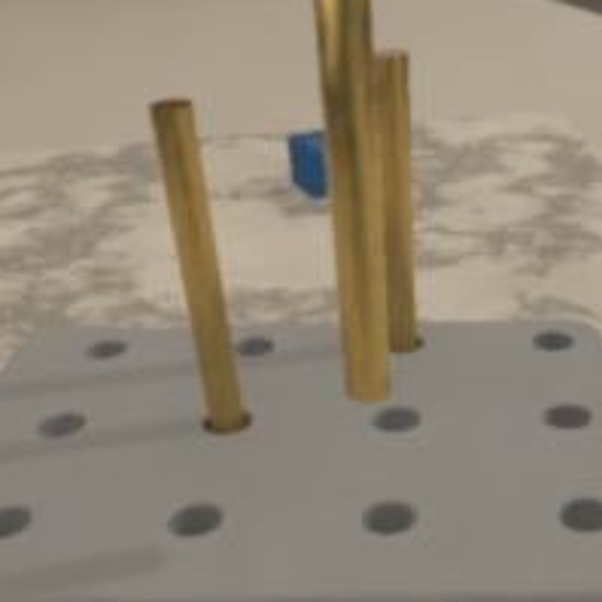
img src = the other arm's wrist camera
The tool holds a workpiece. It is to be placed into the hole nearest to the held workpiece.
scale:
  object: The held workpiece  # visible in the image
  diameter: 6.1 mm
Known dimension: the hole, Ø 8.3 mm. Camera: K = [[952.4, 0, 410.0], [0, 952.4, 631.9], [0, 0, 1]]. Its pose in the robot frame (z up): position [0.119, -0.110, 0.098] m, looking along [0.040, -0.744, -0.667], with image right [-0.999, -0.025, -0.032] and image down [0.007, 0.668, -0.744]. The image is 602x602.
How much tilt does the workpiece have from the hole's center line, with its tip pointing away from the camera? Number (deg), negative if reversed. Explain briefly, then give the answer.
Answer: If it were straight, the workpiece would be seen about 62° from end-on
It's seen about 62° from end-on
Its tail end leans 62 - 62 = 0°
So: 0
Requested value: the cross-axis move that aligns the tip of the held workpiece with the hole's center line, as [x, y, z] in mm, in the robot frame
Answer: [-1.8, 0.1, 0.0]
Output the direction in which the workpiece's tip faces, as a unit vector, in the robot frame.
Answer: [0.00, 0.00, -1.00]
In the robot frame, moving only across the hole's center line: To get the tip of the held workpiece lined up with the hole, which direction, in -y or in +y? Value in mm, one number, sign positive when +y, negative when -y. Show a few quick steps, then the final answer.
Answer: Move right ≈ 1.8 mm, along [-1.00, -0.08, 0.00]
Move away from the camera ≈ -0.3 mm, along [0.08, -1.00, 0.00]
y: 1.8 × -0.08 + -0.3 × -1.0 = 0.2 mm
So: 0.2
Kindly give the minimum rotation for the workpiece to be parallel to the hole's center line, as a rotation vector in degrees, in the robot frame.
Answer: [0, 0, 0]
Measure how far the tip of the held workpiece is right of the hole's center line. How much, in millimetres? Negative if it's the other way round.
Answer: -1.8
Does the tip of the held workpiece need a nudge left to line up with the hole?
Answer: no
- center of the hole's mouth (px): (388, 516)
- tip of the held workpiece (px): (368, 392)
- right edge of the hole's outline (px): (416, 514)
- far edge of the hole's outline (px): (387, 500)
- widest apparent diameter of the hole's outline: 56 px
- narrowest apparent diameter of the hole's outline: 32 px
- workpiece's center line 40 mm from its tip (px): (345, 50)
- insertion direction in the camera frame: [0.03, 0.74, 0.67]
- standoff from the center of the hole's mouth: 20.3 mm
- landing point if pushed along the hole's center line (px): (376, 516)
